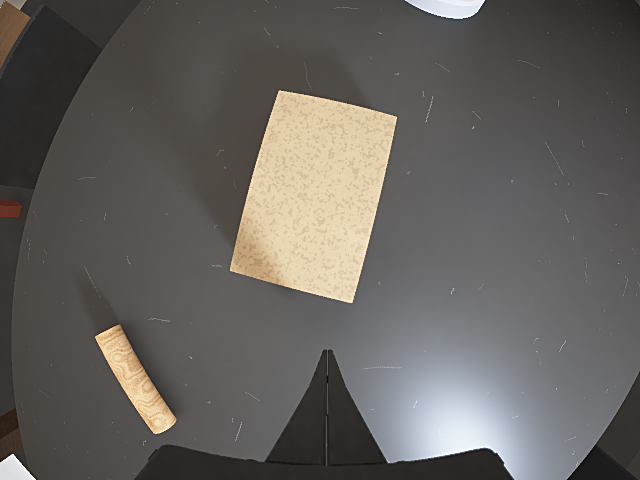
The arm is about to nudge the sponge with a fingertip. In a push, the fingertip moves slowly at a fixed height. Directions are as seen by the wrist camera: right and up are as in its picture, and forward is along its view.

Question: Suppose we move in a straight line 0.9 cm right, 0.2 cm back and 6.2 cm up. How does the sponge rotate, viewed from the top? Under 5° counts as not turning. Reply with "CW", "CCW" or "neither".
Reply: CCW

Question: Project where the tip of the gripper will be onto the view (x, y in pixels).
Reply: (346, 245)

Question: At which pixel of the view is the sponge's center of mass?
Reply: (315, 194)

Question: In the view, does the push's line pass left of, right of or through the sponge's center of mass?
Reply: Right of it

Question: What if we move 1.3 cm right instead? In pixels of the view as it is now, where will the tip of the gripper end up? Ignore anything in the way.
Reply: (350, 353)

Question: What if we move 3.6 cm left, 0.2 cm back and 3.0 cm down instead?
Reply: (266, 397)

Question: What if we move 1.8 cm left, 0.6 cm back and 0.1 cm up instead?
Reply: (295, 356)

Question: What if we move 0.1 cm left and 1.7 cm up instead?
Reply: (326, 325)
